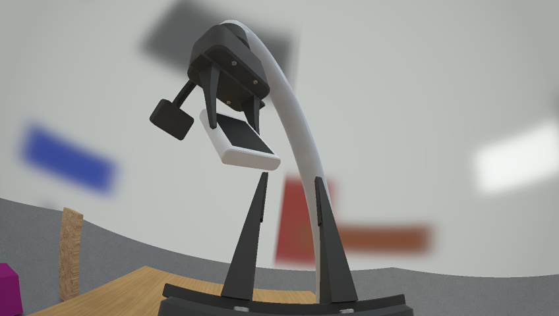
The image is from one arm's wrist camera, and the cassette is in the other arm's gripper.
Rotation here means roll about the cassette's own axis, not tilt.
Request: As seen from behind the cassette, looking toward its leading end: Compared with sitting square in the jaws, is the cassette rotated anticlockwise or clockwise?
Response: Clockwise
